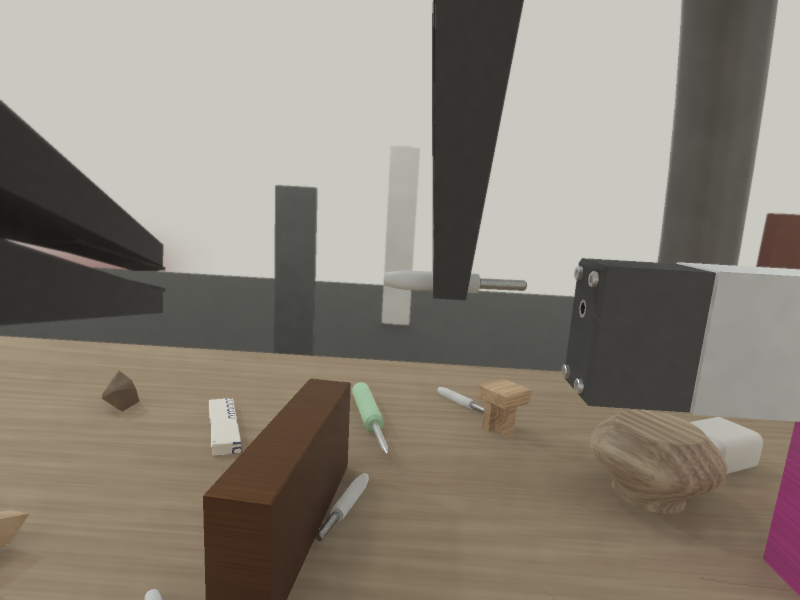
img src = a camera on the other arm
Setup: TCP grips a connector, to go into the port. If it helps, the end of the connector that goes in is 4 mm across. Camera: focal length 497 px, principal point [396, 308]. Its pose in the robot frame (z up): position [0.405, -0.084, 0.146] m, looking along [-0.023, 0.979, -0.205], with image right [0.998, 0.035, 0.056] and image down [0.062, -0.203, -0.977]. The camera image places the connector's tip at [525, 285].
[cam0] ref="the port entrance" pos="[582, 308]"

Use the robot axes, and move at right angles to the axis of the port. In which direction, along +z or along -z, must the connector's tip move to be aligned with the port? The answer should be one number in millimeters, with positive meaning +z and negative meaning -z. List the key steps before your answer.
Move toward the bottom of the picture ≈ 7.3 mm, along [0.00, -0.16, -0.99]
Move to the far side ≈ 3.4 mm, along [0.00, 0.99, -0.16]
z: 7.3 × -0.99 + 3.4 × -0.16 = -7.8 mm
So: -7.8

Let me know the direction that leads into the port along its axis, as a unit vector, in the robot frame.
[1.00, 0.00, 0.00]

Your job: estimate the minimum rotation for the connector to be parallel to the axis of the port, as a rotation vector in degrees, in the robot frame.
[0, 0, -4]

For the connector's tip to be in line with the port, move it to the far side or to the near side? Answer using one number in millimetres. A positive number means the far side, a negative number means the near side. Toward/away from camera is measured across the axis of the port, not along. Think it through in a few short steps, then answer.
Tip at [525, 285], port at [582, 308]
Gap along the axis ≈ 22.8 mm
Pushed straight in, it lands at [587, 289]
Its miss has a component of 3.2 px to the near side
Scale that way ≈ 0.94 px/mm
Offset = 3.2 / 0.94 = 3.4 mm
So: 3.4

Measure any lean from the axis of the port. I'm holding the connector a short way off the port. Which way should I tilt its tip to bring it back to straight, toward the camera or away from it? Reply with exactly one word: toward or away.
toward

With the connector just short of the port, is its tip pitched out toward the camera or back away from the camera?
Back away from the camera

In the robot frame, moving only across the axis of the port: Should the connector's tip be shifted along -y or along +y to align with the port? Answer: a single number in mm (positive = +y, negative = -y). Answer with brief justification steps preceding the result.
Move toward the bottom of the picture ≈ 7.3 mm, along [0.00, -0.16, -0.99]
Move to the far side ≈ 3.4 mm, along [0.00, 0.99, -0.16]
y: 7.3 × -0.16 + 3.4 × 0.99 = 2.2 mm
So: 2.2

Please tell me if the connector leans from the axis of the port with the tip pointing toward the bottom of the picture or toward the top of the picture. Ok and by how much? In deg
1° up

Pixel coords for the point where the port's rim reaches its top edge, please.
[583, 302]

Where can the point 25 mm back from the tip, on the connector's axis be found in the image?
[459, 282]

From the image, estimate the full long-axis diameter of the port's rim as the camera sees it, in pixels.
12

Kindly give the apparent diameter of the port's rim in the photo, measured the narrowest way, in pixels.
4

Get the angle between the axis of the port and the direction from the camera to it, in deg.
71

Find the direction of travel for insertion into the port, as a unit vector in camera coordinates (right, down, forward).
[1.00, 0.06, -0.02]

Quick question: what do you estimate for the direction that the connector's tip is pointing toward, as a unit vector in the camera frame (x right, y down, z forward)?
[1.00, 0.04, 0.05]

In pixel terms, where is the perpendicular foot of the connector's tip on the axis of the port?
[522, 304]

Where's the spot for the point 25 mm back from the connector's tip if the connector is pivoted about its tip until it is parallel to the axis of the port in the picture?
[458, 281]
